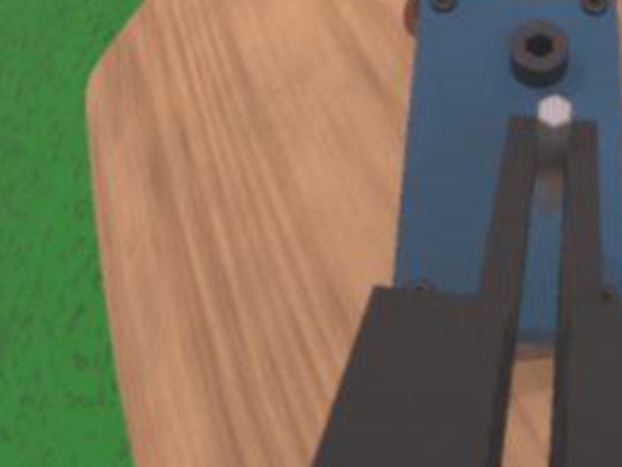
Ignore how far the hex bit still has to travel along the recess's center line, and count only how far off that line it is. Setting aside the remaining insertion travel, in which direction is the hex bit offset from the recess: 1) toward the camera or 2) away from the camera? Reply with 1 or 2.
1

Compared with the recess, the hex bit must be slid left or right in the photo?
Left

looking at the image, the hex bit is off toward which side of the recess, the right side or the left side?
the right side
